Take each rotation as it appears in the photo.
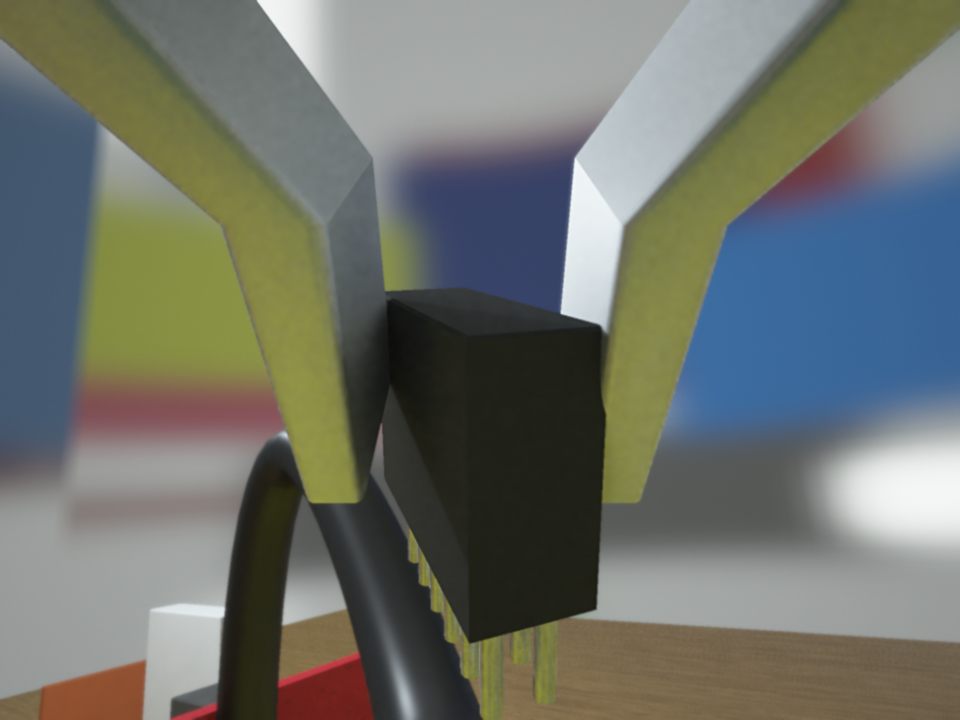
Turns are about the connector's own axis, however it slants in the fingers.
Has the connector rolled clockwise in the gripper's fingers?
No
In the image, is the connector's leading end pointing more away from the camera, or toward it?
Away
